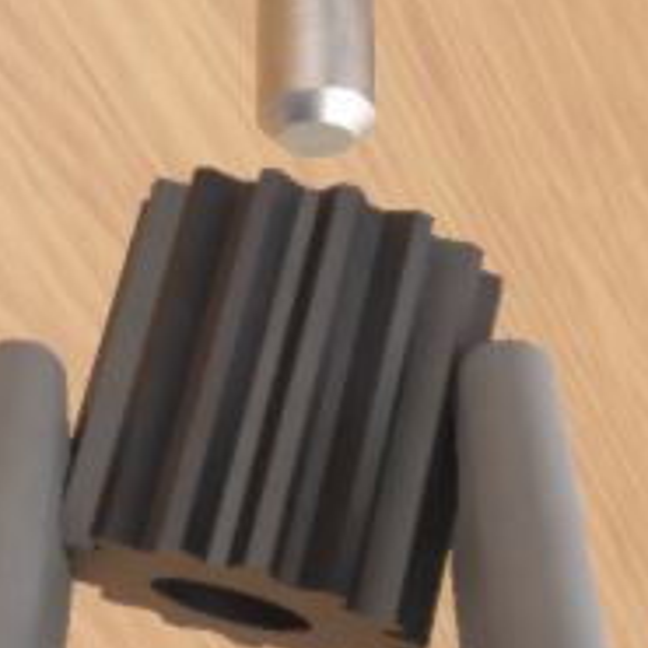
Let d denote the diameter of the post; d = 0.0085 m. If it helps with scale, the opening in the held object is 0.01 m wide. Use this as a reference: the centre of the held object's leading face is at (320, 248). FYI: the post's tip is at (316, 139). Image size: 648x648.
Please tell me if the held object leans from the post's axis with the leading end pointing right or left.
right
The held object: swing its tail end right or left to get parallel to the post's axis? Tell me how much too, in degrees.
right, 14°
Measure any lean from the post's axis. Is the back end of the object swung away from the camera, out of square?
Yes
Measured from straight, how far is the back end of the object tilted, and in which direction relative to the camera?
6°, away from the camera
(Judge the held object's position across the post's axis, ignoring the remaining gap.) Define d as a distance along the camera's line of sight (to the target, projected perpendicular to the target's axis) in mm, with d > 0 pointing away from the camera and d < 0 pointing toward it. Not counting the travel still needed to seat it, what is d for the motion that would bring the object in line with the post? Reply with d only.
4.5
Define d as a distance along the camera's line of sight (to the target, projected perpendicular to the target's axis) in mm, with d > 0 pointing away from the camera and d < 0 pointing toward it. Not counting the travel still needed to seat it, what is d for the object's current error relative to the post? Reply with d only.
-4.5
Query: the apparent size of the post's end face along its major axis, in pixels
76 px
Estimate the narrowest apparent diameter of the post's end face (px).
38 px
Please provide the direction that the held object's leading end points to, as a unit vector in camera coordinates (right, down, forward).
[0.25, -0.84, 0.49]
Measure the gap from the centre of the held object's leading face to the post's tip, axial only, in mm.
10.6 mm
